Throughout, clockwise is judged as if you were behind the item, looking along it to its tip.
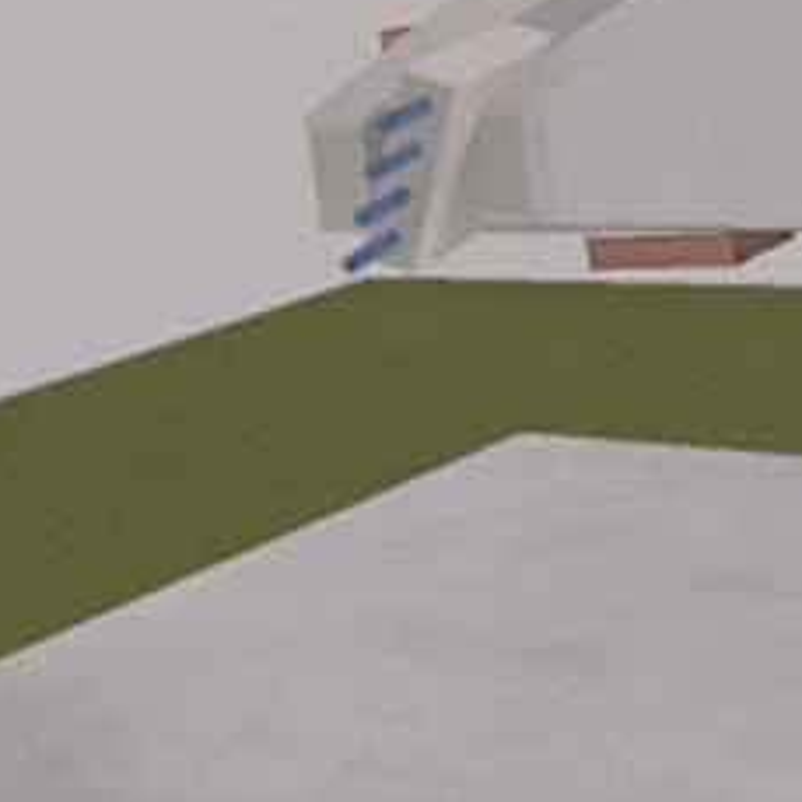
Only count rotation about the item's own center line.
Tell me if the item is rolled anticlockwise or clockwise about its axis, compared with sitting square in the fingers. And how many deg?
anticlockwise, 24°
